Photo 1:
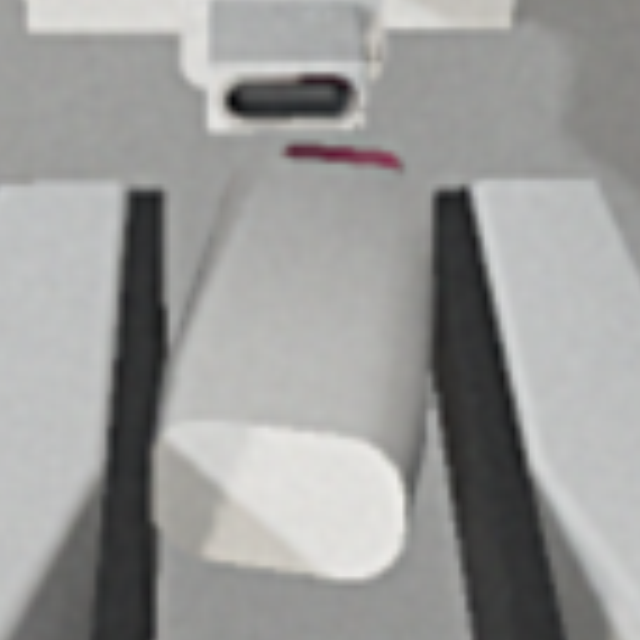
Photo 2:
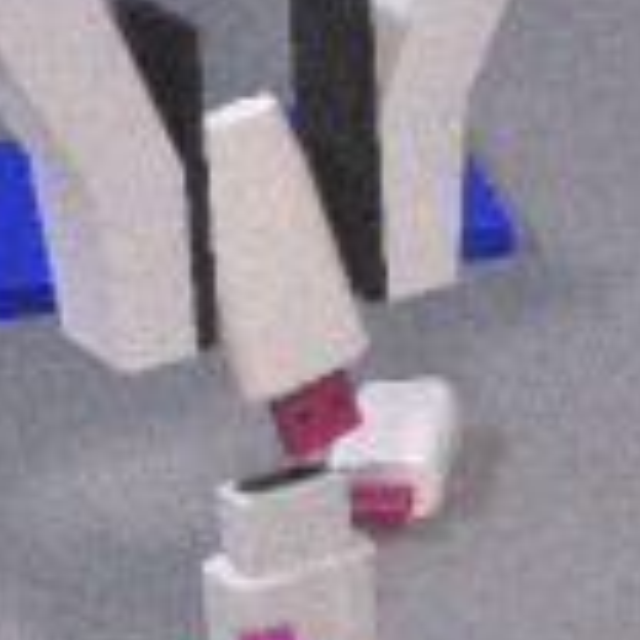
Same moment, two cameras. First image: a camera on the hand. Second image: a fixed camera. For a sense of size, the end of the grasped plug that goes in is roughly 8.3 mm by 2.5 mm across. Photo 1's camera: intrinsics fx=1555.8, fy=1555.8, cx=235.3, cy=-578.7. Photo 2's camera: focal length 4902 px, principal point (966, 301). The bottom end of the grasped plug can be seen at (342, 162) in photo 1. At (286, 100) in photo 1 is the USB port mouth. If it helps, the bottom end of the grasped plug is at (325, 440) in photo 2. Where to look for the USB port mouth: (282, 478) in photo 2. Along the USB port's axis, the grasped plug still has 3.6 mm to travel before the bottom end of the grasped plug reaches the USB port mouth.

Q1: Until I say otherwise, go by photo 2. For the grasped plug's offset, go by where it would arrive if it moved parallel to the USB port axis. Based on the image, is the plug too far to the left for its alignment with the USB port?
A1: No
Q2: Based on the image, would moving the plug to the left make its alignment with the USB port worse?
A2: No
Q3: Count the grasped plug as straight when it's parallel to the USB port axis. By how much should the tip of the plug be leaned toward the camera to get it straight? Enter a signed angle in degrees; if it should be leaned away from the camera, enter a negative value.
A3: -4.7°
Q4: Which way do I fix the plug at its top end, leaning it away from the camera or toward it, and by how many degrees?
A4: Toward the camera, 4.7°
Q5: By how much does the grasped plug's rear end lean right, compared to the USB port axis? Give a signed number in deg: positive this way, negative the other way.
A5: -13.9
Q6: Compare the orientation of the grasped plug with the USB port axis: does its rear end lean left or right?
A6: left
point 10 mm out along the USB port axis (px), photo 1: (293, 199)
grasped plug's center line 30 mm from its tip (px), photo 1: (281, 464)
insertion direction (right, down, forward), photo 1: [-0.01, -0.21, 0.98]
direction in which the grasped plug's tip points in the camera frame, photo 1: [0.17, -0.02, 0.99]
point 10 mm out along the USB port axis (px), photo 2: (274, 379)
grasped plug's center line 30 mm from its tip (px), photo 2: (222, 145)
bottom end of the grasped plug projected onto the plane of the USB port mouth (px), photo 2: (328, 475)
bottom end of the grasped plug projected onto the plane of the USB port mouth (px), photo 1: (338, 128)
